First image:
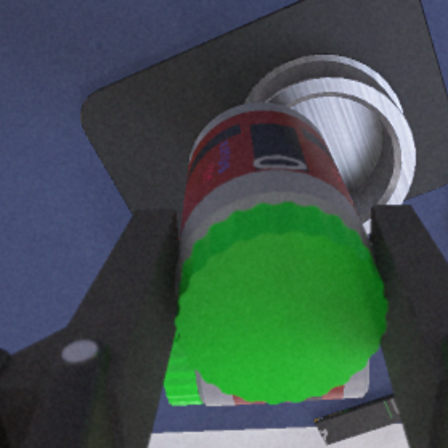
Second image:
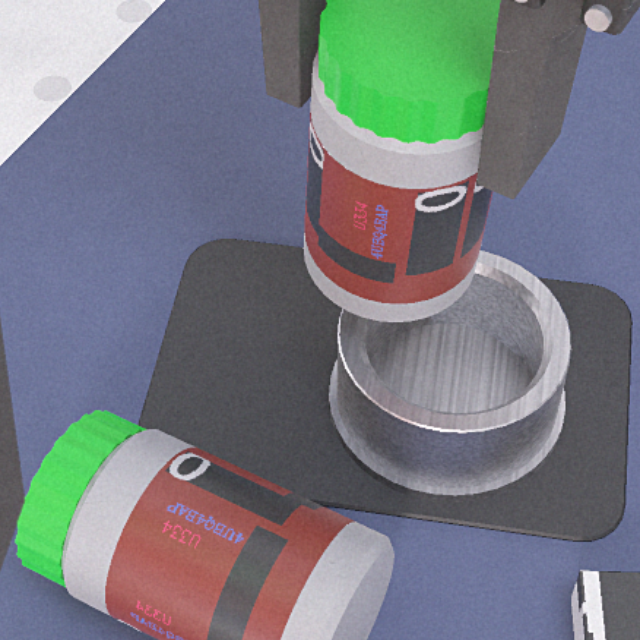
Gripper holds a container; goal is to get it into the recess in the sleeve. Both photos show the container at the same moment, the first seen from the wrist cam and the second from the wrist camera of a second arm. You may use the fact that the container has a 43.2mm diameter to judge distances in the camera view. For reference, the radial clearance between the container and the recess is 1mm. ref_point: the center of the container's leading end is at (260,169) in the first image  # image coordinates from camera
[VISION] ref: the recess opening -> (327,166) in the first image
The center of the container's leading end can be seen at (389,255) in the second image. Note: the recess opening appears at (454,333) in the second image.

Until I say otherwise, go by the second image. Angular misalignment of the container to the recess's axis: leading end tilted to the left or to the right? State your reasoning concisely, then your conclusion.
Leading end at (389,255)
50 mm back along its center line: (408,117)
If it were straight, that would be at (399,106)
The difference has a component of 10.9 px to the right
At about 4.54 px/mm, that's 10.9 / 4.54 = 2.4 mm
Its tail end leans asin(2.4 / 50) = 3° that way, so its leading end points to the left
Answer: Left
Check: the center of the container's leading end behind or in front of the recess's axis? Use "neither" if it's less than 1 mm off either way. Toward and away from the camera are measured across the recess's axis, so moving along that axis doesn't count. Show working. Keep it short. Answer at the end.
The second image: leading end at (389,255), recess at (454,333)
The first image: leading end at (260,169), recess at (327,166)
Let g be the gap along the axis, d the offset away from the second image's camera, and s the offset to the right in the second image
s ≈ -18.0 mm
In the second image it looks 17.5 mm out along the axis: 0.62 g + 0.79 d + 0.03 s = 17.5
In the first image it looks -4.3 mm out along the axis: 0.36 g - 0.92 d - 0.16 s = -4.3
Solving: g = 12.8 mm, d = 12.8 mm
Answer: Behind
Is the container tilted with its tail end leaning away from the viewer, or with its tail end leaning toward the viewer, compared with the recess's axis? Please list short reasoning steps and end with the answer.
Leading end at (389,255)
50 mm back along its center line: (408,117)
If it were straight, that would be at (399,106)
The difference has a component of 10.4 px toward the viewer
At about 3.16 px/mm, that's 10.4 / 3.16 = 3.3 mm
Its tail end leans asin(3.3 / 50) = 4° that way, so its leading end points away from the viewer
Answer: Toward
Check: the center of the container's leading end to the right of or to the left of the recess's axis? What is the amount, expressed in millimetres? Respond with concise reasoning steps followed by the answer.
Leading end at (389,255), recess at (454,333)
Gap along the axis ≈ 13.0 mm
Pushed straight in, it lands at (387,288)
Its miss has a component of 70.9 px to the left
Scale that way ≈ 3.94 px/mm
Offset = 70.9 / 3.94 = 18.0 mm
Answer: 18.0 mm left
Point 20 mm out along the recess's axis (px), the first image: (332,190)
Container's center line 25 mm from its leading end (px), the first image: (265,206)
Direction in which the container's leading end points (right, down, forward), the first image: [-0.09, -0.48, 0.87]
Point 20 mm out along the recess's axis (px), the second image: (461,282)
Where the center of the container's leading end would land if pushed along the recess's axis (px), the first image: (260,155)
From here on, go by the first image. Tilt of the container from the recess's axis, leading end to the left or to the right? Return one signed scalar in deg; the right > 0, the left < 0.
-4
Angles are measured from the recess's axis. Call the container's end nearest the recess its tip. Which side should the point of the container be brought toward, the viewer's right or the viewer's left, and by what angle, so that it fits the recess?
The viewer's right, 4°
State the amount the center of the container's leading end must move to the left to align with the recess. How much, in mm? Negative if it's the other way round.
-21.1
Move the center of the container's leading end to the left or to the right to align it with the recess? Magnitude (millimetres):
21.1 mm right
